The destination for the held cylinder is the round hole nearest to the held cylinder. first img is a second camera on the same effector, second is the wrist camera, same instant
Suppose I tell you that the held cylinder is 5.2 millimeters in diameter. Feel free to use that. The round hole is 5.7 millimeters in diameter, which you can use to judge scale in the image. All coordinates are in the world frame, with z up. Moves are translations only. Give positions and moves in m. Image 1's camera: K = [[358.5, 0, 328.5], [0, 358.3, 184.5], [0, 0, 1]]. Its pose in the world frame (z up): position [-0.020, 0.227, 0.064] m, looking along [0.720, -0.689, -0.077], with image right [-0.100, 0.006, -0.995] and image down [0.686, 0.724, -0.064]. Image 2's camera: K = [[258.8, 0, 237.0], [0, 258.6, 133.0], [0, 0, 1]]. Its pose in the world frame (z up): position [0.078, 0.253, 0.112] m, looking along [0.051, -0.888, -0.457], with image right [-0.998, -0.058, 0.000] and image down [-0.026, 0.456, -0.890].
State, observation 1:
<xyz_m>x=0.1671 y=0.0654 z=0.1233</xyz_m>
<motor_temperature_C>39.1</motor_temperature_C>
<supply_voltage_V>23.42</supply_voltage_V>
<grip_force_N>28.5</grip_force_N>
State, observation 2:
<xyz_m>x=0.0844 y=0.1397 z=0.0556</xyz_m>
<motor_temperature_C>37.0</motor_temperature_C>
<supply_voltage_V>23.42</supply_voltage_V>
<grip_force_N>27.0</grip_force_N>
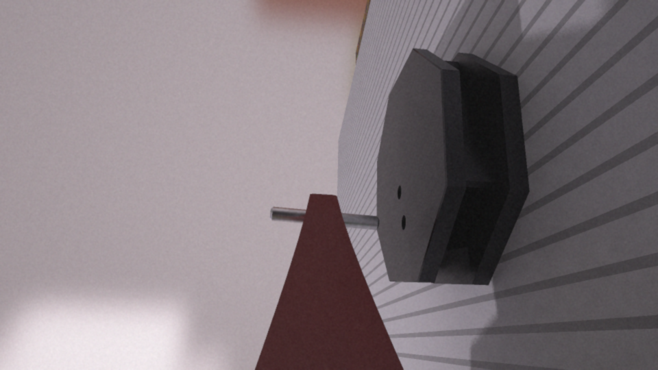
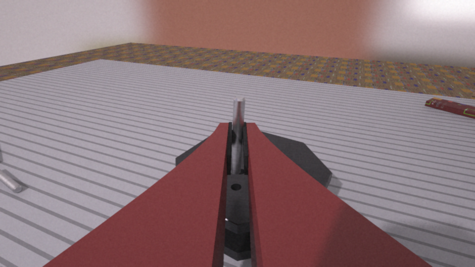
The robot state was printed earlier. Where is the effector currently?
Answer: x=0.0844 y=0.1397 z=0.0556

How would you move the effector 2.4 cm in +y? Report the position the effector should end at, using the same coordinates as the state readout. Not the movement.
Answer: x=0.0844 y=0.1637 z=0.0556

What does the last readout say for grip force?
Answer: 27.0 N
